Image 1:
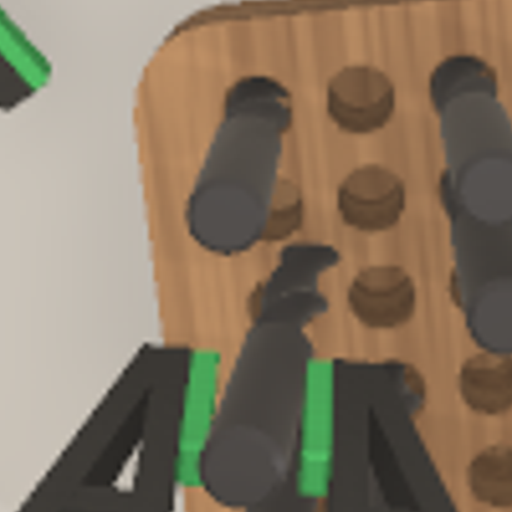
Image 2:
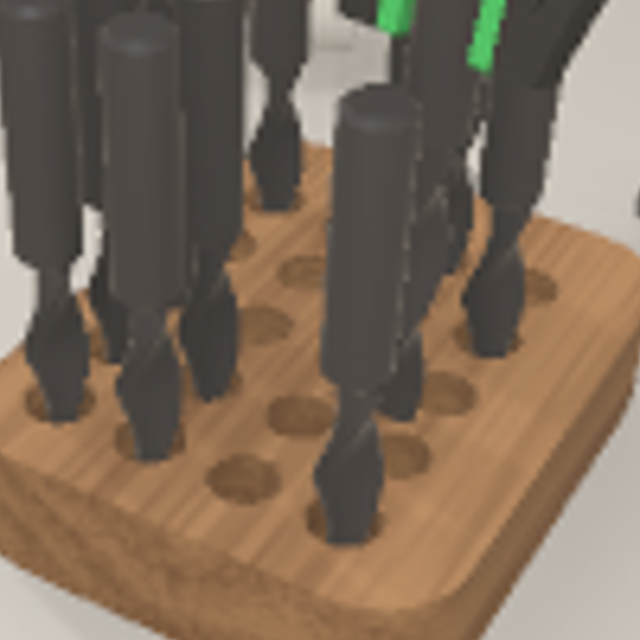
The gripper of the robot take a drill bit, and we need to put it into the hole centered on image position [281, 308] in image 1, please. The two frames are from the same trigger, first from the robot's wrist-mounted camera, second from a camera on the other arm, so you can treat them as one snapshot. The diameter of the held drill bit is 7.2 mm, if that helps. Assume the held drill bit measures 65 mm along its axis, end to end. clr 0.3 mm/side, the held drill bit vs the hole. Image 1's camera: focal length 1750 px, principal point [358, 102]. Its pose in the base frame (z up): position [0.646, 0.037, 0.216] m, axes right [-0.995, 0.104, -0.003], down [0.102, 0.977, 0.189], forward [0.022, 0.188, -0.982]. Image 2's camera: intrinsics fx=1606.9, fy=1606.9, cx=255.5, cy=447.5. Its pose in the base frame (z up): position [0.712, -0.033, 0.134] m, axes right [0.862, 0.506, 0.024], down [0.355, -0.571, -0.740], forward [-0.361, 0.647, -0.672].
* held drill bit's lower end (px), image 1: [310, 256]
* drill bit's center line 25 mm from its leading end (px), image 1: [289, 321]
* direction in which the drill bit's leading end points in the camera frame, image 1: [0.06, -0.18, 0.98]
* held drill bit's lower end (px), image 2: [386, 406]
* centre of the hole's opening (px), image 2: [443, 391]
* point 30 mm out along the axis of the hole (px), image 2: [474, 162]
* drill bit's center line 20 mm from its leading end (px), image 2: [411, 263]
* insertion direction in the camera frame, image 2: [-0.02, 0.74, 0.67]
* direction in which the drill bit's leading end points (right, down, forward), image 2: [-0.07, 0.71, 0.70]
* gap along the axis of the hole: 0 mm
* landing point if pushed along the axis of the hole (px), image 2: [386, 408]
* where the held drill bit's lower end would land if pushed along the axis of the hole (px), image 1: [310, 255]
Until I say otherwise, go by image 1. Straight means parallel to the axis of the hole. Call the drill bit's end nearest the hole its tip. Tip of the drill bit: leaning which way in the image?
Right
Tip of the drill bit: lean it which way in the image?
Left
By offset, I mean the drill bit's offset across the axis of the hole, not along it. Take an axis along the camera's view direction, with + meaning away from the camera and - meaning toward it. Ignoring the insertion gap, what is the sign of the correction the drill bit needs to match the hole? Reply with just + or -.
+
